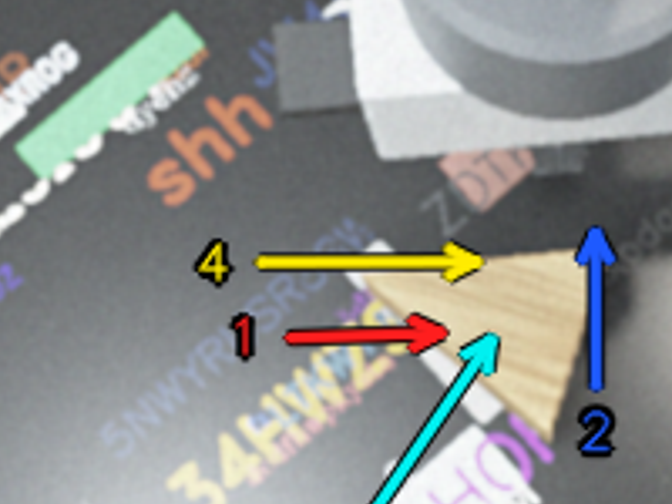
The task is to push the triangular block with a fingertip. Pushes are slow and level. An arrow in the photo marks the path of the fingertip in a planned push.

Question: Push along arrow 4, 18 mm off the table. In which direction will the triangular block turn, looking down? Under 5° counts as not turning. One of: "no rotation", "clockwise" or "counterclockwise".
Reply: no rotation
